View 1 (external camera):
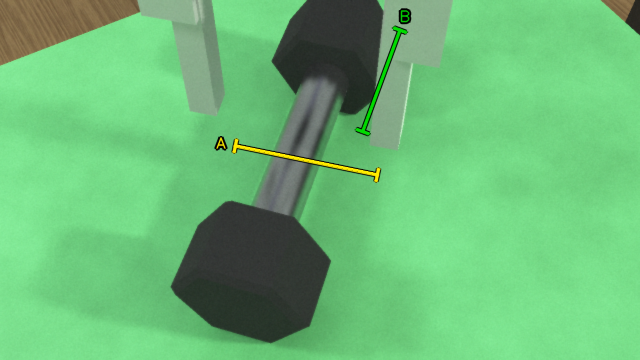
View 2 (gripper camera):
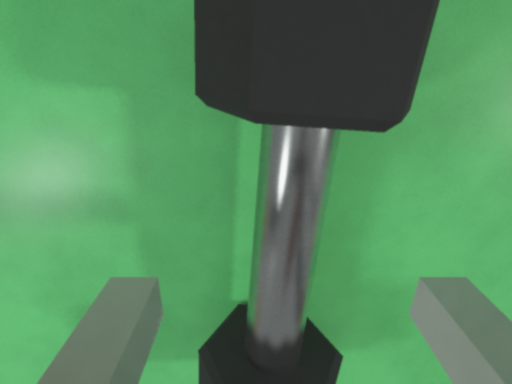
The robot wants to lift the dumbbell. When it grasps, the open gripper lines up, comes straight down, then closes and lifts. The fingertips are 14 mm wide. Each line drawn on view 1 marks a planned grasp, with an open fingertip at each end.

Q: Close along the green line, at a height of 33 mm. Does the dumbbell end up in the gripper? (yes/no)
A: no

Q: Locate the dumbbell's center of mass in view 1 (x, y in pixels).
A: (298, 152)
